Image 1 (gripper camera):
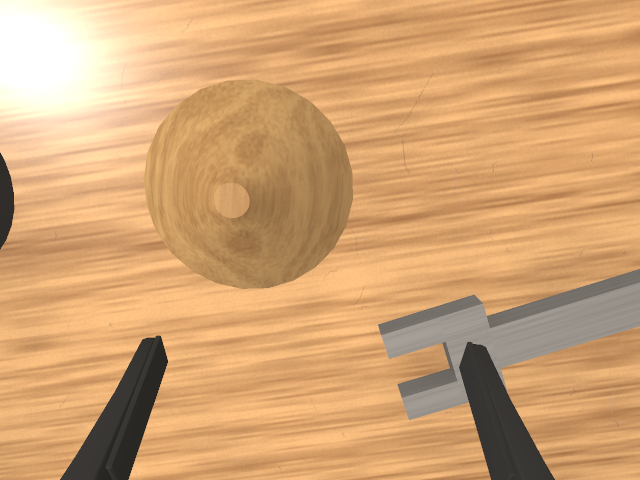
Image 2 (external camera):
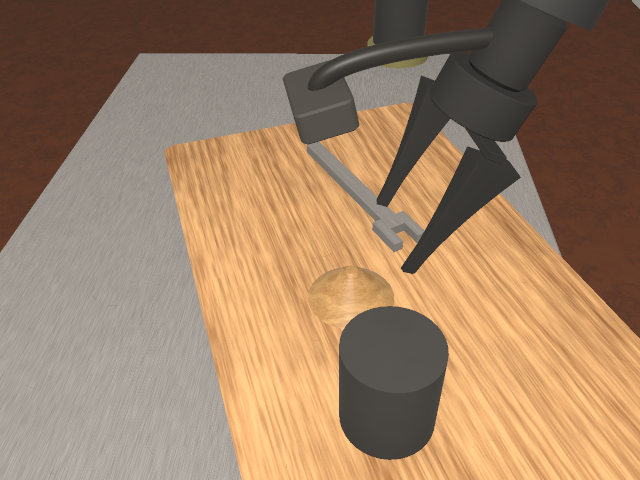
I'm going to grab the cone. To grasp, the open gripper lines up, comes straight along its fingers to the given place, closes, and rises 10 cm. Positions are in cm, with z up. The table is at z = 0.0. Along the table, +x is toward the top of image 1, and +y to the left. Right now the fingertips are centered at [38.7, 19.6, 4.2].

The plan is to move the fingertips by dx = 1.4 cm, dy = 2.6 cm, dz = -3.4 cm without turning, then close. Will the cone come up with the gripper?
No.
